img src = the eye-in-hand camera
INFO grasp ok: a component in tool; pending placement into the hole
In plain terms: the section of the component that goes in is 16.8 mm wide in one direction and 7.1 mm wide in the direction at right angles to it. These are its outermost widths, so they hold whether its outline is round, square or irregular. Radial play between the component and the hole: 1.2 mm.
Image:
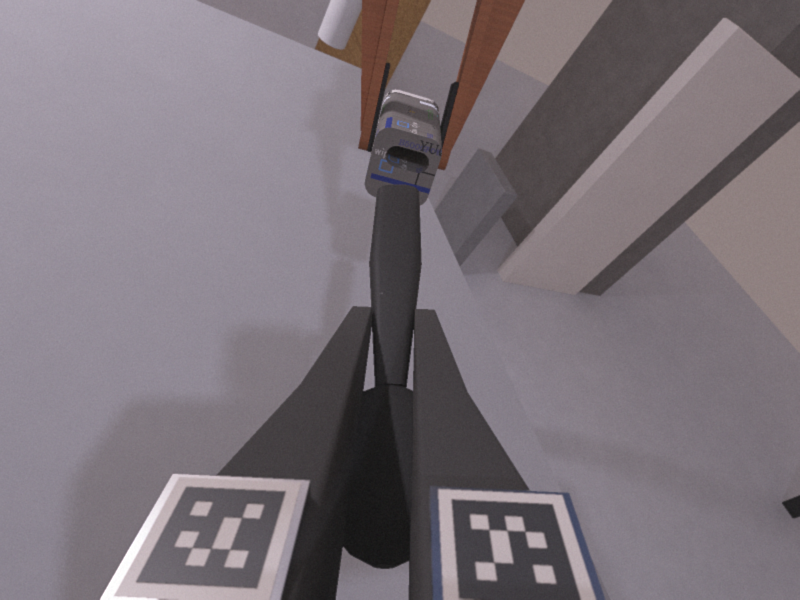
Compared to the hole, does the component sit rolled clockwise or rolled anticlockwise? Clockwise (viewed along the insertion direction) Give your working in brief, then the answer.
Across its leading end, its midline runs from (385, 189) to (410, 189)
Matched to the hole, that would run from (386, 186) to (410, 192)
So it's rolled about 14° anticlockwise
=> anticlockwise
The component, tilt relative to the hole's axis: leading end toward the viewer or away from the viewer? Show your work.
If it were straight, the component would be seen about 25° from end-on
It's seen about 26° from end-on
Its rear end leans 26 - 25 = 1° away from the viewer, so its leading end points toward the viewer
=> toward
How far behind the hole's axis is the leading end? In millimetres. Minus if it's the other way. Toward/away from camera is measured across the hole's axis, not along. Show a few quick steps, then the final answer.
Leading end at (398, 189), hole at (407, 159)
Gap along the axis ≈ 22.8 mm
Pushed straight in, it lands at (400, 166)
Its miss has a component of 7.9 px away from the viewer
Scale that way ≈ 2.22 px/mm
Offset = 7.9 / 2.22 = 3.6 mm
=> 3.6
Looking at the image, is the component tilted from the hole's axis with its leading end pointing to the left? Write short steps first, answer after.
Leading end at (398, 189)
50 mm back along its center line: (395, 260)
If it were straight, that would be at (391, 256)
The difference has a component of 4.1 px to the right
At about 3.12 px/mm, that's 4.1 / 3.12 = 1.3 mm
Its rear end leans asin(1.3 / 50) = 1° that way, so its leading end points to the left
=> yes
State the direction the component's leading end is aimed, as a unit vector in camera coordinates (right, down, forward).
[0.01, -0.63, 0.78]
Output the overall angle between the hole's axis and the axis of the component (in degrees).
2
